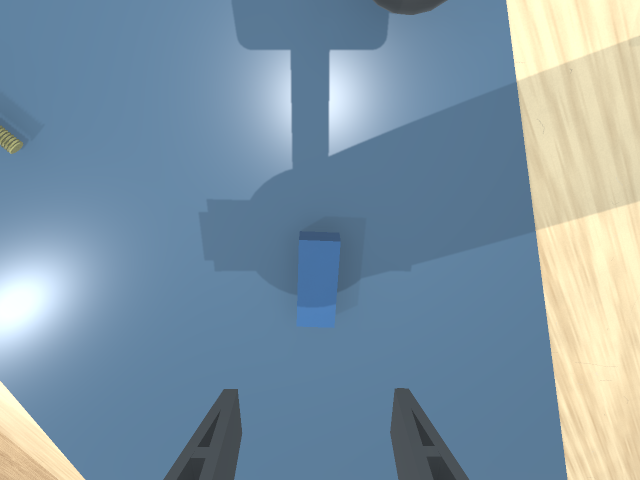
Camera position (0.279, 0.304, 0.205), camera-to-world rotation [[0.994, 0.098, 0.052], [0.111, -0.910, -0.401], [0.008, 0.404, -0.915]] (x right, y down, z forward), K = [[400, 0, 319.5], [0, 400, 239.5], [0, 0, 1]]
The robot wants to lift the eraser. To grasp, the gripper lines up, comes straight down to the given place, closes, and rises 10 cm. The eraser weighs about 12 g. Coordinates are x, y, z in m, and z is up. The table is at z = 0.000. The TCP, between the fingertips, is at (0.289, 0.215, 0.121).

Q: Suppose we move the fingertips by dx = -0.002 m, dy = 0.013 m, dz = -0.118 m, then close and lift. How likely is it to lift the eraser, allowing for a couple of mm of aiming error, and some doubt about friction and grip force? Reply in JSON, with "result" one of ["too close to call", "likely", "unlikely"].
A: {"result": "too close to call"}

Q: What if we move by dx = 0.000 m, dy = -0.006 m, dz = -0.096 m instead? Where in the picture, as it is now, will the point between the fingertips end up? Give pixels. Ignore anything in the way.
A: (315, 269)

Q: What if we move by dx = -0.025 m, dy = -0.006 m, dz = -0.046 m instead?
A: (251, 323)
